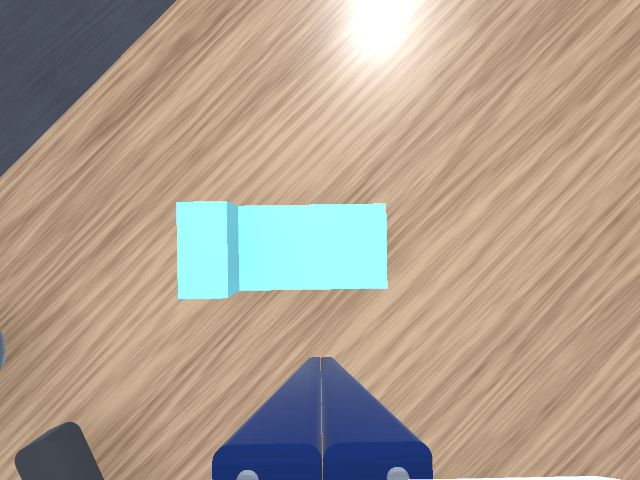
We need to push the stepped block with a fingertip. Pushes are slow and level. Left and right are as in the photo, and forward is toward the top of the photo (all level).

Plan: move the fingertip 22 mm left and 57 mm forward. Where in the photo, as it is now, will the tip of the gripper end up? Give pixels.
(280, 258)

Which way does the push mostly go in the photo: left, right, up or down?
up

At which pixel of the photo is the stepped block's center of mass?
(276, 247)

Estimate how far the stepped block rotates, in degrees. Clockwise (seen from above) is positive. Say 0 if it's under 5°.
0
